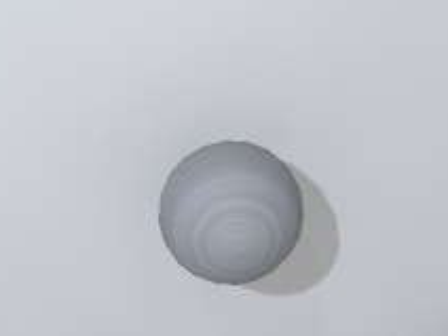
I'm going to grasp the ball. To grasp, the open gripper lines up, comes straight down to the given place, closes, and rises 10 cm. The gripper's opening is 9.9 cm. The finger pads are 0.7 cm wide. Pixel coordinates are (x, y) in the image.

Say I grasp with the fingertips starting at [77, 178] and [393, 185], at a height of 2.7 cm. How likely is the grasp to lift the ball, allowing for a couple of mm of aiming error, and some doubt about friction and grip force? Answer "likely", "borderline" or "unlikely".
borderline
